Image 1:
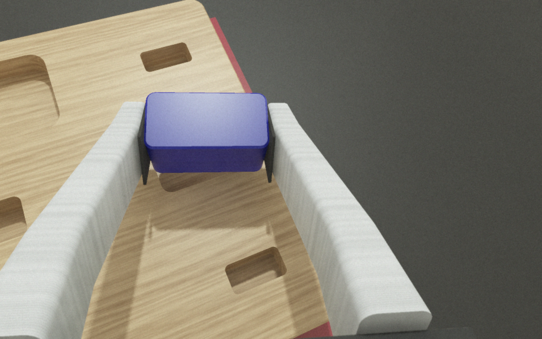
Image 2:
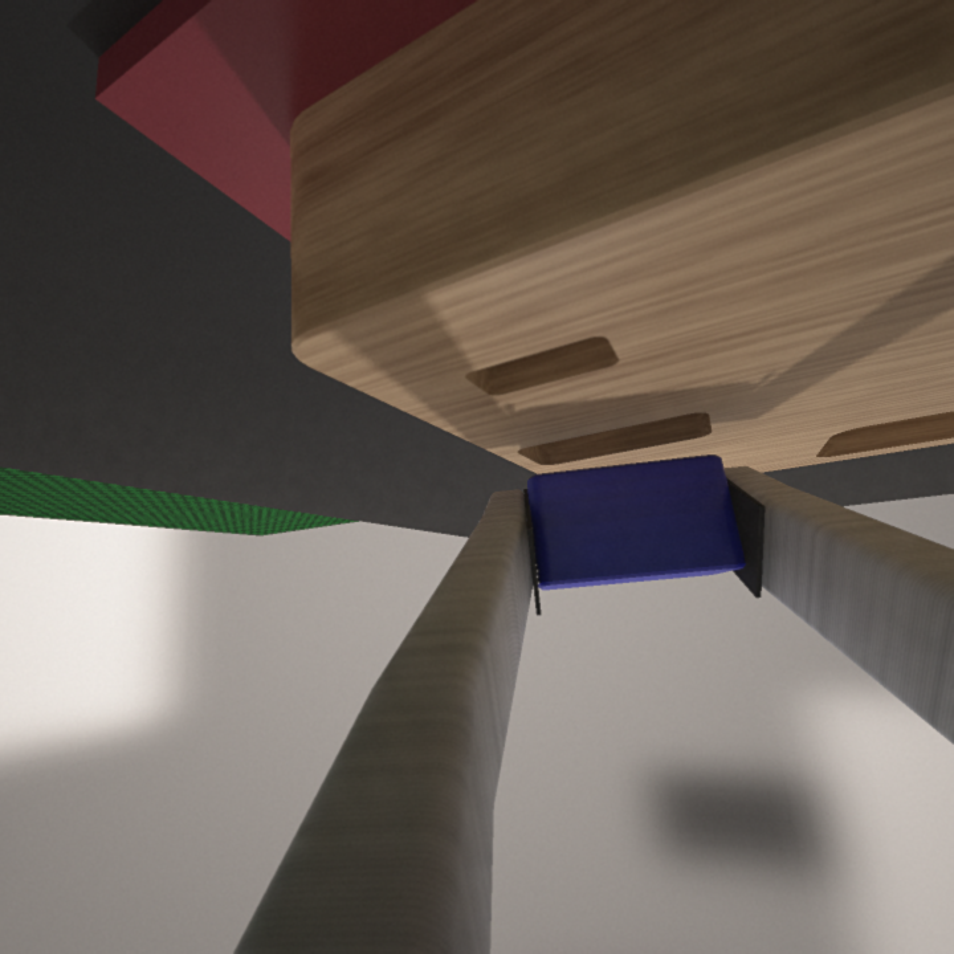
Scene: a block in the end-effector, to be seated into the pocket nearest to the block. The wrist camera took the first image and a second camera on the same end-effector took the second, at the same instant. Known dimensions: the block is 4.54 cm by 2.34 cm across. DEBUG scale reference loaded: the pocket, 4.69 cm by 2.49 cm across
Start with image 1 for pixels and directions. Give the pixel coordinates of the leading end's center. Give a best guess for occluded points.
[208, 147]
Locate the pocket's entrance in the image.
[206, 153]
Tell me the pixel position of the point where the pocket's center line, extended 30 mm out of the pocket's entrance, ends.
[206, 118]
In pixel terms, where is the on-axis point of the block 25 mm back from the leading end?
[207, 120]
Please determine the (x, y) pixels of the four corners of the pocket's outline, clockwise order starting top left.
[146, 145], [244, 115], [265, 159], [164, 195]
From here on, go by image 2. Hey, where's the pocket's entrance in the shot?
[613, 442]
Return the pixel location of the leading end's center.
[616, 476]
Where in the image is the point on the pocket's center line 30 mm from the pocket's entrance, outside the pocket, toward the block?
[630, 558]
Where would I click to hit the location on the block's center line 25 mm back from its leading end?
[633, 576]
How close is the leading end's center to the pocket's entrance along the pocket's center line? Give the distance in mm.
9.4 mm
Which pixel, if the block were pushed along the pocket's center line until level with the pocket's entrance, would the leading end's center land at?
[611, 441]
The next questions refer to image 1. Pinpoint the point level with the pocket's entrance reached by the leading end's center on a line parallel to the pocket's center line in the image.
[208, 156]
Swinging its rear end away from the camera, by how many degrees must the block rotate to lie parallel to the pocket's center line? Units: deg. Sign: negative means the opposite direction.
4
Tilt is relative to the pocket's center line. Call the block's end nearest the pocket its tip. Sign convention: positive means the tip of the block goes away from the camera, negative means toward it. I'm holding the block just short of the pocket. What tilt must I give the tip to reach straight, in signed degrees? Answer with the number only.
-4
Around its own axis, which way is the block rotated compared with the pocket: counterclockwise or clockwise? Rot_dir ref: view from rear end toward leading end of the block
Clockwise
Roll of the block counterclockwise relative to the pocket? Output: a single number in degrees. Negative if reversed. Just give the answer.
-20
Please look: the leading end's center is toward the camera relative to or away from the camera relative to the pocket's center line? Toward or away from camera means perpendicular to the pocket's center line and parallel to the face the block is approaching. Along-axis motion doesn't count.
Toward
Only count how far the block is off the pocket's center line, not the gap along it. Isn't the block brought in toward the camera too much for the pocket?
Yes
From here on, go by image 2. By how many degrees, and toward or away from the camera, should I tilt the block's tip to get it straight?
3 degrees, toward the camera.
